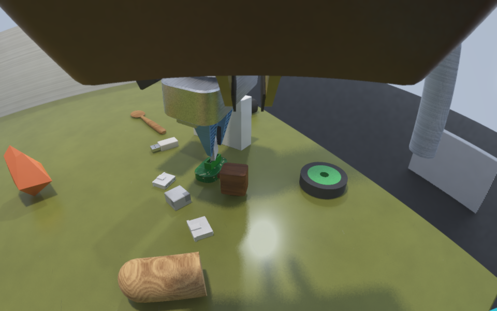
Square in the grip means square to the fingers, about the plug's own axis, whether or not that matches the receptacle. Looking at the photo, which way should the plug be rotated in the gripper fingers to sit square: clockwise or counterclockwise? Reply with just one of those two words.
clockwise
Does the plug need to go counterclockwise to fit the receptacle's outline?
No
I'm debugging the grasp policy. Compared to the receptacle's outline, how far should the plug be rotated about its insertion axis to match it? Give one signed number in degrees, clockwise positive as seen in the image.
17°
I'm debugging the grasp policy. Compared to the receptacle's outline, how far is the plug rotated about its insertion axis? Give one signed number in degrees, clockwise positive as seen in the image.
-17°
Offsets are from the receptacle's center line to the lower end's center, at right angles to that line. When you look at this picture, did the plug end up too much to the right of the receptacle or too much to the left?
right
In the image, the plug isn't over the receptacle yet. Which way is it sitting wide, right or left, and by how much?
Right, 2.3 mm
